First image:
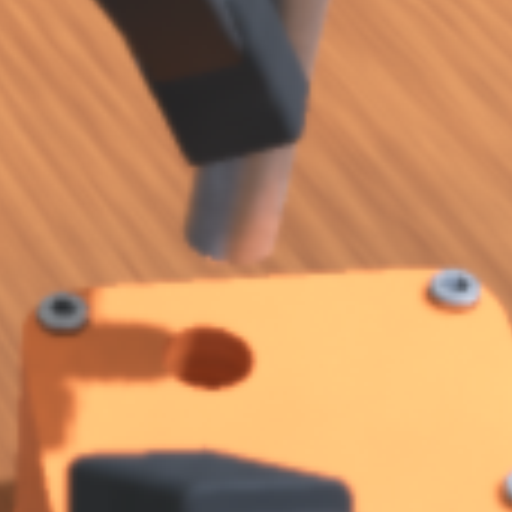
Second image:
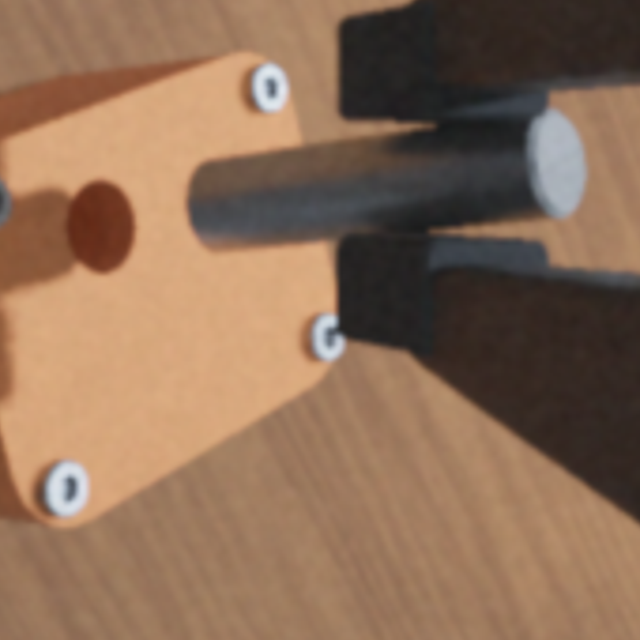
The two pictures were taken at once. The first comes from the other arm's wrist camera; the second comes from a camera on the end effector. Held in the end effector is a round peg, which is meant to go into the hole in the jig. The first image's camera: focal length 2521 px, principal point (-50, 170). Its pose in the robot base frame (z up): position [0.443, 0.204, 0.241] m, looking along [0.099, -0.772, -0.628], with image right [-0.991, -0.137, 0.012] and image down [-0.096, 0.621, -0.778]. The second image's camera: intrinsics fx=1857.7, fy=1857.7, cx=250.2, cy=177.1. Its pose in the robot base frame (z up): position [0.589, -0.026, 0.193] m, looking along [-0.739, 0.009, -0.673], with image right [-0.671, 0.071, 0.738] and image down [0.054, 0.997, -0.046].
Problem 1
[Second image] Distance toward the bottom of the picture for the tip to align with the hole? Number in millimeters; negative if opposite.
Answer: 1.7
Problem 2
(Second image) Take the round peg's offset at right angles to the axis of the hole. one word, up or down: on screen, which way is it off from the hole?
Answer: up
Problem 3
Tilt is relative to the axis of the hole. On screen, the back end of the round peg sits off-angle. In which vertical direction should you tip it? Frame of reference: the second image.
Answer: Down
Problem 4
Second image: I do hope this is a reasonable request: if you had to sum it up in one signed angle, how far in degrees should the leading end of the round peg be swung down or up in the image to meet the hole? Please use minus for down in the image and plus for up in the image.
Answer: +3.4°
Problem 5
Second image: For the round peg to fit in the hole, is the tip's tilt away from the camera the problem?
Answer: No
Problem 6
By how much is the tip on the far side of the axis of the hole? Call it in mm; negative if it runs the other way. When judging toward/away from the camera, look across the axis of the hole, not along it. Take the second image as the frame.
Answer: 0.8
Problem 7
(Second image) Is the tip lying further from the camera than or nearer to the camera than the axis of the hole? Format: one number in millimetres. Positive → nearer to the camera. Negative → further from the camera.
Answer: -0.8
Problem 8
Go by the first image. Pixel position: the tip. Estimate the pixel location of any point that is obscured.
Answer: (227, 240)
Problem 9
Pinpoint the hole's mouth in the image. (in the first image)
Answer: (208, 357)
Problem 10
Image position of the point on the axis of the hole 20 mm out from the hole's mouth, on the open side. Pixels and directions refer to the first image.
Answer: (221, 230)
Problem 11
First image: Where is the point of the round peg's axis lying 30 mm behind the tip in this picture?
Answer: (272, 23)
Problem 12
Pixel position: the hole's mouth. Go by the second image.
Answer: (102, 226)
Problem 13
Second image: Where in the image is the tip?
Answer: (212, 206)
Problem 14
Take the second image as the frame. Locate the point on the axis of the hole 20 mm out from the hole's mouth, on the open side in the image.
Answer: (226, 221)
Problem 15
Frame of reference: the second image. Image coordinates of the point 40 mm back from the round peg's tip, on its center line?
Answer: (527, 167)
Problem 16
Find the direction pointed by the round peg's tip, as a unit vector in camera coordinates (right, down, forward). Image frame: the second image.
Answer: [-0.79, 0.11, 0.61]
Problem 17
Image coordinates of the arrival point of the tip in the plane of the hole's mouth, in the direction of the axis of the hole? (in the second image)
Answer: (106, 211)
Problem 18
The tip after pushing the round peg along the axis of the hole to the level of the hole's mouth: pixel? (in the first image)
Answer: (215, 348)
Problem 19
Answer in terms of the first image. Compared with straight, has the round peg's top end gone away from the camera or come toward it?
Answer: Away
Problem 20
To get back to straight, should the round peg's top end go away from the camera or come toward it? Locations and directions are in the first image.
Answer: Toward
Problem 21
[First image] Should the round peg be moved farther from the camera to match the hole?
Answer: No
